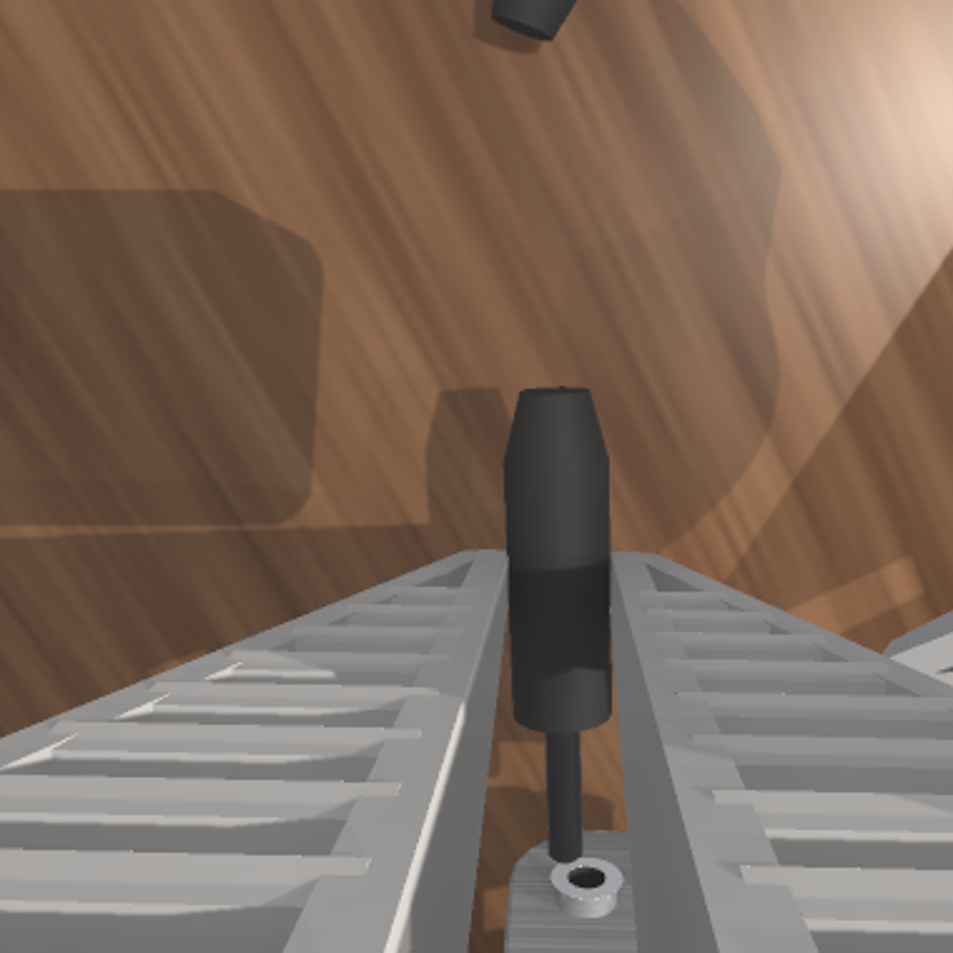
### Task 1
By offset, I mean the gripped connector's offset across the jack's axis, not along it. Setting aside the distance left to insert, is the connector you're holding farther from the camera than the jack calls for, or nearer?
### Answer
Farther
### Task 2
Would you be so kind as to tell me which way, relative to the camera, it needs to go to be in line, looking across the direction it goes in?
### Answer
Toward the camera
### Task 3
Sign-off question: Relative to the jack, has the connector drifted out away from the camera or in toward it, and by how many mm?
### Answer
Out away from the camera, 1.4 mm
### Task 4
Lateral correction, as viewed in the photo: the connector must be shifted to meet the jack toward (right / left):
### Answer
Right
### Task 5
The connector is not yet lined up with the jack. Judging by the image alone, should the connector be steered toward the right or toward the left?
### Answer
Toward the right
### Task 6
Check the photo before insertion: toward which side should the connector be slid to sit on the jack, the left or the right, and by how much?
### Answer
The right, 2.5 mm
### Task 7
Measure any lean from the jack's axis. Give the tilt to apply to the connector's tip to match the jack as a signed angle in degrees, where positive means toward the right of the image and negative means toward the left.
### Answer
-2°
